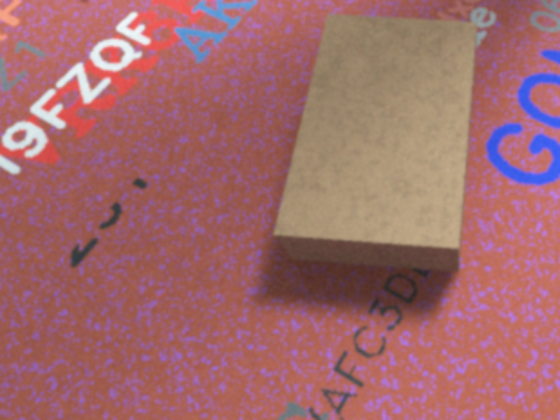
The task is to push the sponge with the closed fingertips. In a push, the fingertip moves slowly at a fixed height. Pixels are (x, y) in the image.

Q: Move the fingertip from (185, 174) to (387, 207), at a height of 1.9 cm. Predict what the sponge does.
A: It slides, and turns counterclockwise by about 40° (seen from above).
